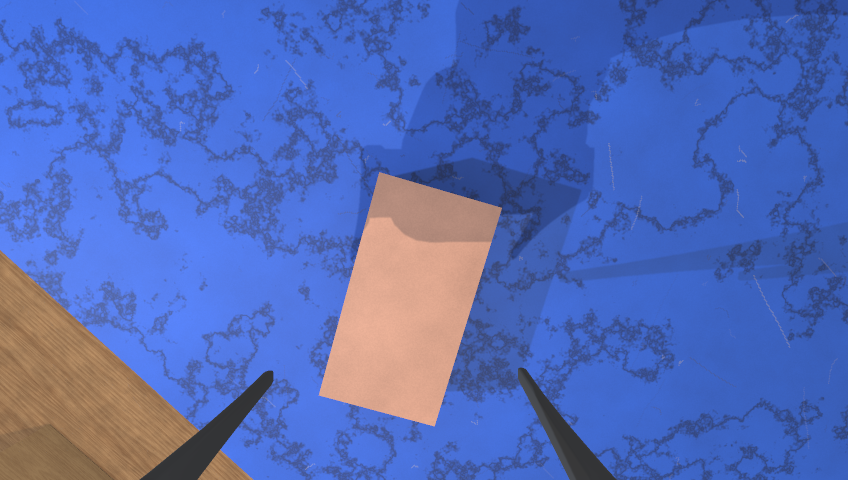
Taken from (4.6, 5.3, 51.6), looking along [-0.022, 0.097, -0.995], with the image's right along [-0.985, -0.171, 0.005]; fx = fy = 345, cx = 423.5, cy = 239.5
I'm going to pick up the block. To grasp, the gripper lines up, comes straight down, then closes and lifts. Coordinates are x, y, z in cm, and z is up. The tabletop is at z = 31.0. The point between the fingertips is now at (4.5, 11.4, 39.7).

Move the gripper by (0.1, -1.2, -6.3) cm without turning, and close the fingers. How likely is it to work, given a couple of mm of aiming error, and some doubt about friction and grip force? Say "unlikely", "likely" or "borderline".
likely
